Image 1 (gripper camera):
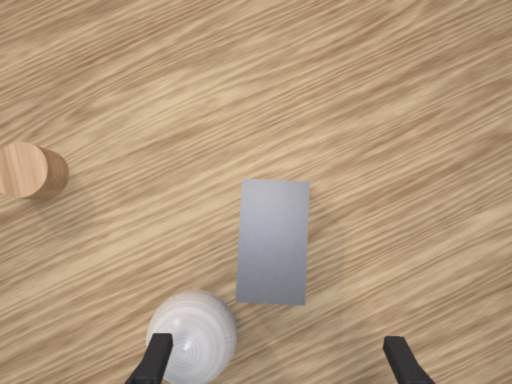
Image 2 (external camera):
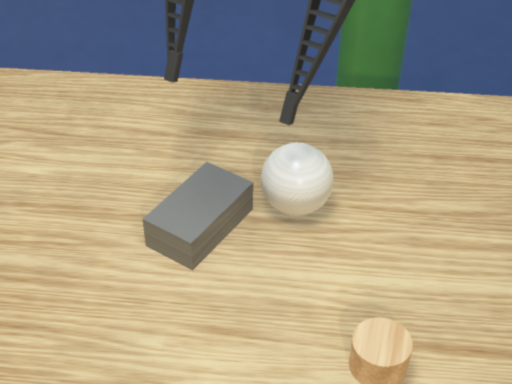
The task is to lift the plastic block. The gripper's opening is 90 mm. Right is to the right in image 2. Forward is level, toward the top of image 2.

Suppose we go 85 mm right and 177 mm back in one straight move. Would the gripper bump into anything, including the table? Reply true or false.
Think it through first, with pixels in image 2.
Path of the gripper's tip: (226, 101) to (371, 289)
Height above the table: 95 mm to 95 mm
Nothing is in the way.
Answer: false
